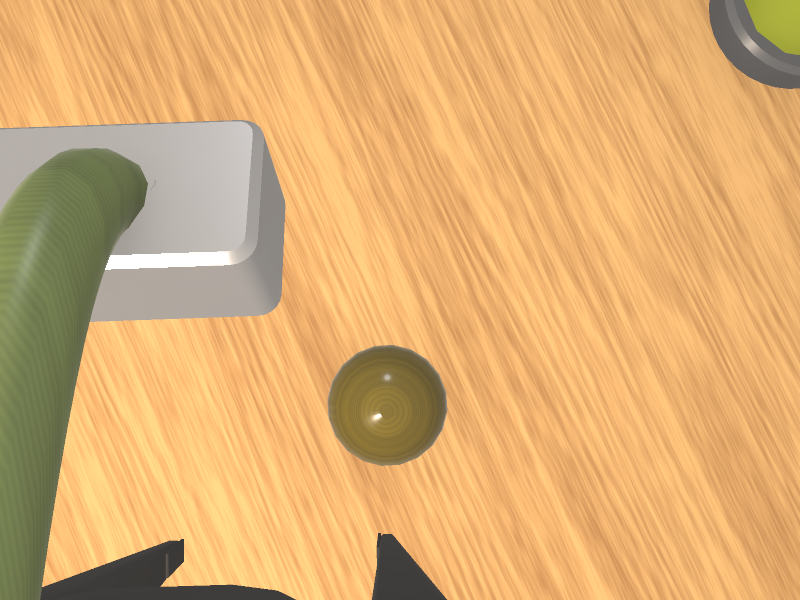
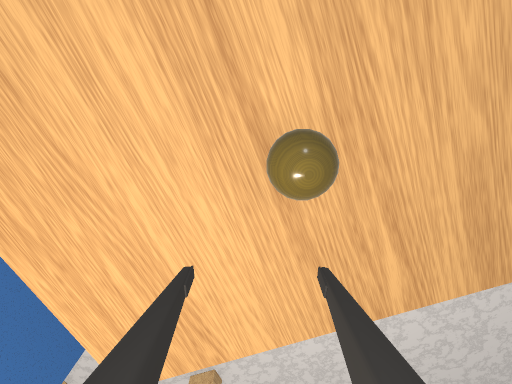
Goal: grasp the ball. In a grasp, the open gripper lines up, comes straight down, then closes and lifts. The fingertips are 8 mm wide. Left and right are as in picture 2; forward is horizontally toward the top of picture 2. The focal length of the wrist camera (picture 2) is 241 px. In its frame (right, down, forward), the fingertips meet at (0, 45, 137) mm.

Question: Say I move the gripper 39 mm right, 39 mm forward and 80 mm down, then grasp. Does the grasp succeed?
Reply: Yes.

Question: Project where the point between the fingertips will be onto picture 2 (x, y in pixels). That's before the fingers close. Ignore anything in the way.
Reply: (303, 168)

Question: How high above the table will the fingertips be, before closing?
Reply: 33 mm

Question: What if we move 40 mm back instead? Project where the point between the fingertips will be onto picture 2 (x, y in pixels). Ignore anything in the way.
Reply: (255, 323)

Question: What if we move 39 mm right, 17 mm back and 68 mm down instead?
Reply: (302, 235)

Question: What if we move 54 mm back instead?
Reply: (255, 339)

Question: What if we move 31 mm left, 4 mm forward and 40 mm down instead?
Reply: (212, 229)

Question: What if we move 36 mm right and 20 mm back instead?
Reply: (315, 299)

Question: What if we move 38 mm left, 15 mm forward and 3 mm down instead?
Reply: (188, 244)

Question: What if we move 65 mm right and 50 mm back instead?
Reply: (357, 335)

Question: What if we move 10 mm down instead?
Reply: (255, 260)
